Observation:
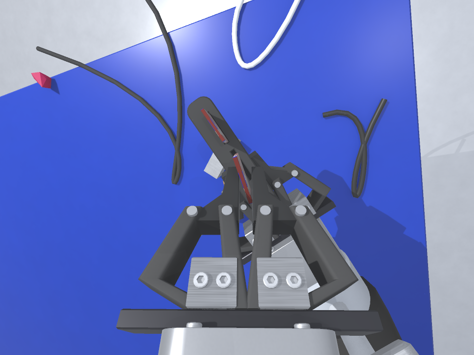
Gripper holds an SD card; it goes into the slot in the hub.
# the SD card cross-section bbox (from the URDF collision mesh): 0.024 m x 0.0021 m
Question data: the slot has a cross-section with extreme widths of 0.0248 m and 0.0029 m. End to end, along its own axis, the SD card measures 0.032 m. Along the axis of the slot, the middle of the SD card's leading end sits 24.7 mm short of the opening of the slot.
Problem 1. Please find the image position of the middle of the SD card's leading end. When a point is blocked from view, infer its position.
[243, 171]
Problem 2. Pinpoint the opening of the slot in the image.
[242, 165]
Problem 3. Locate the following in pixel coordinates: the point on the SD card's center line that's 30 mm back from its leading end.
[243, 179]
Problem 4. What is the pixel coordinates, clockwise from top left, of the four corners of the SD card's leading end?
[234, 153], [238, 152], [250, 189], [247, 190]
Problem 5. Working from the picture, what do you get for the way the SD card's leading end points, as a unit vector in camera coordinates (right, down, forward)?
[0.02, -0.15, 0.99]
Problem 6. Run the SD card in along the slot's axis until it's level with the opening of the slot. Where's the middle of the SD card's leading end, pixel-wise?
[243, 169]
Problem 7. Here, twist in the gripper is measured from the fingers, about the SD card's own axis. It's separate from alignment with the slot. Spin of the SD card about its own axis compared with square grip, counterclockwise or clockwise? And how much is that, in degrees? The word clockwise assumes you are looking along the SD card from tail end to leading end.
Counterclockwise, 19°
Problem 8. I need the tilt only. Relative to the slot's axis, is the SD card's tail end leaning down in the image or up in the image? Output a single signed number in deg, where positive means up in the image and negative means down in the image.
-3
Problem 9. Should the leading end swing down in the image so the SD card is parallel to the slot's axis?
Yes
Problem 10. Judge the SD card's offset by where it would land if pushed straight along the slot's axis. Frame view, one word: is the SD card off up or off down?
down
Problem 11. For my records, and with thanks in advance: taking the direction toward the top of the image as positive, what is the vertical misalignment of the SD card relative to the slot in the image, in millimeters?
-3 mm
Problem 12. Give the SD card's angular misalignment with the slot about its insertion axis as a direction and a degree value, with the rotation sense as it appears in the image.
clockwise 15 deg
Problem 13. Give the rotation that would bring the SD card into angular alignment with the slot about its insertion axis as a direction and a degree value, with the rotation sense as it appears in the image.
anticlockwise 15 deg
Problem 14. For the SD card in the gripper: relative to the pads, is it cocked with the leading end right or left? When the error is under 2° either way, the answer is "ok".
ok
